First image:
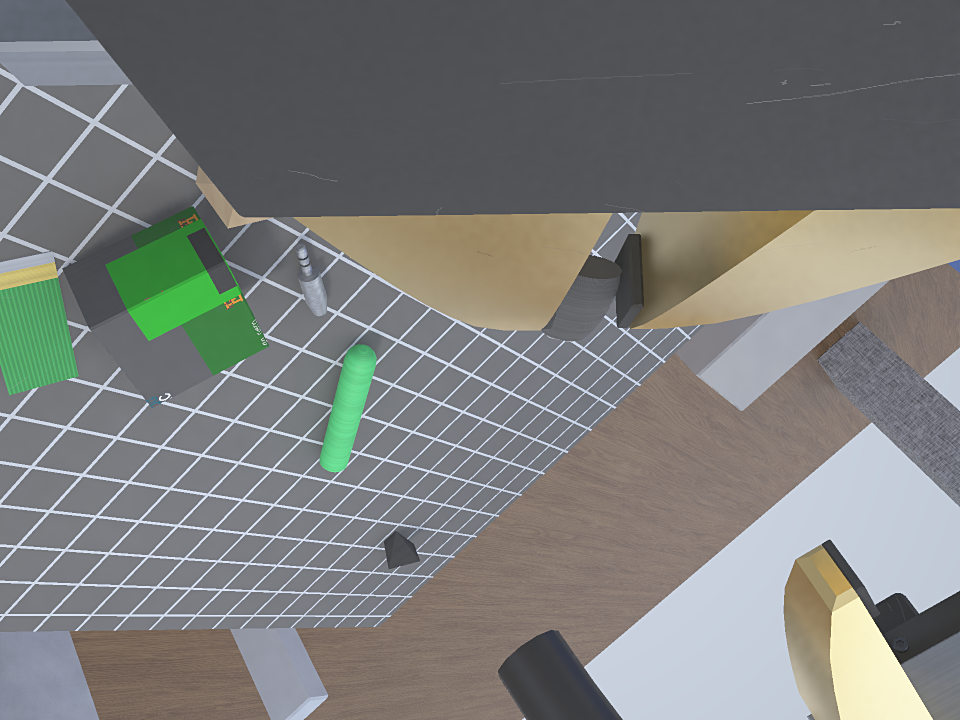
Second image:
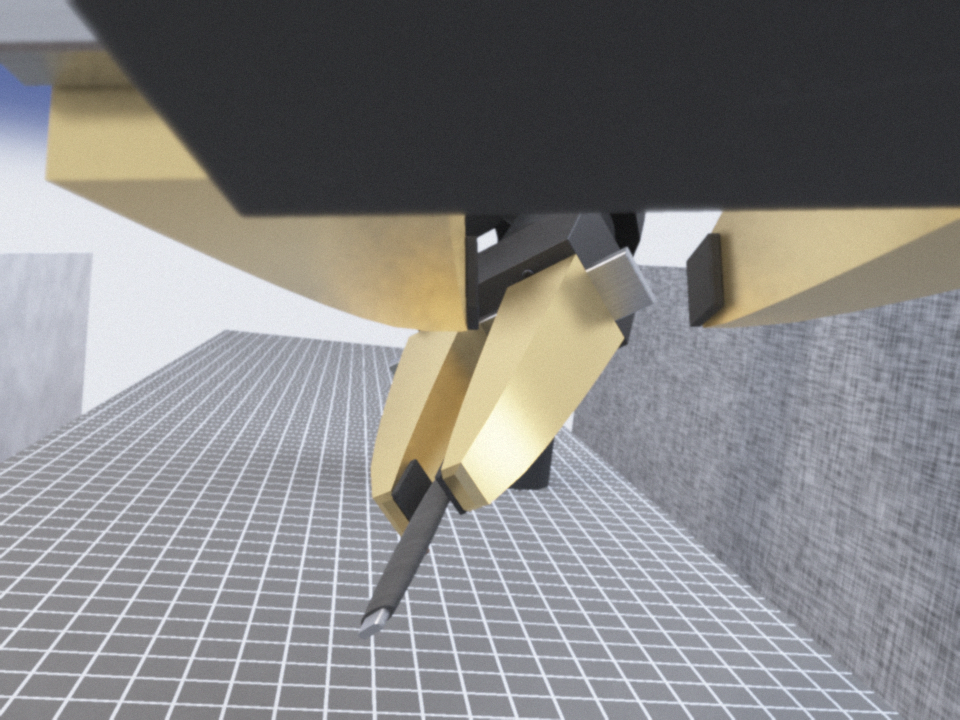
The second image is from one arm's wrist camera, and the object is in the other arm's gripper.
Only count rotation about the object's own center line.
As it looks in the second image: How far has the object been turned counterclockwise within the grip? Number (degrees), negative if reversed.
11

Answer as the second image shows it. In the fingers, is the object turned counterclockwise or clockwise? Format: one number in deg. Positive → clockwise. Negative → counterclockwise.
-11
